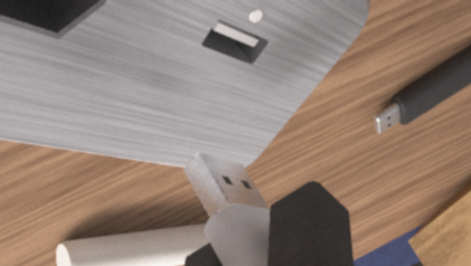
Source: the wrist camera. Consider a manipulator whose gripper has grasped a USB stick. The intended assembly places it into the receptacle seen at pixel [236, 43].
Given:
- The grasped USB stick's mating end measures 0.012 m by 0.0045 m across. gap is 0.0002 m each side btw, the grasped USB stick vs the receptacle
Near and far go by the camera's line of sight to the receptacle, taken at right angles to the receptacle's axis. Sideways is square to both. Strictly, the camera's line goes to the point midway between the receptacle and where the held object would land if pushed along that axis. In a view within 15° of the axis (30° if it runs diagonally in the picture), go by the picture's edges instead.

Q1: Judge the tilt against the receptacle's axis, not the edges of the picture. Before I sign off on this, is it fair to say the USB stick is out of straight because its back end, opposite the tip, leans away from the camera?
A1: Yes

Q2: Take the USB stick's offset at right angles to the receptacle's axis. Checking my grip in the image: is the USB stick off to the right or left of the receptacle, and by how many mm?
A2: Left, 14.6 mm

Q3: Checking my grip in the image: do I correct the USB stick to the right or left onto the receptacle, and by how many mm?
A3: Right, 14.6 mm

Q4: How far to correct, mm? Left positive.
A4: -14.6 mm

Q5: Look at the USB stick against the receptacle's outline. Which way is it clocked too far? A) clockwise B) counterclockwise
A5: A

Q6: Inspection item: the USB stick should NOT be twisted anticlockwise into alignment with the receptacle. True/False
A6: False

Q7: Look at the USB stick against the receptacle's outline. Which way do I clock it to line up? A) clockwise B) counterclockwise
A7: B

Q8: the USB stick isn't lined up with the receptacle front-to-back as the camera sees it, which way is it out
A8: back, away from the camera

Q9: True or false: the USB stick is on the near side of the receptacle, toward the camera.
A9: False
